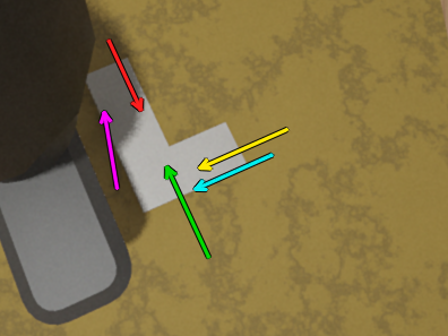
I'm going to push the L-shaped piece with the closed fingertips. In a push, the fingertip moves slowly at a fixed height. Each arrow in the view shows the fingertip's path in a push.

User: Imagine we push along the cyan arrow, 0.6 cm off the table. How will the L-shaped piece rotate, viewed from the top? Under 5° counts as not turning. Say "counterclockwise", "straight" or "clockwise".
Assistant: clockwise
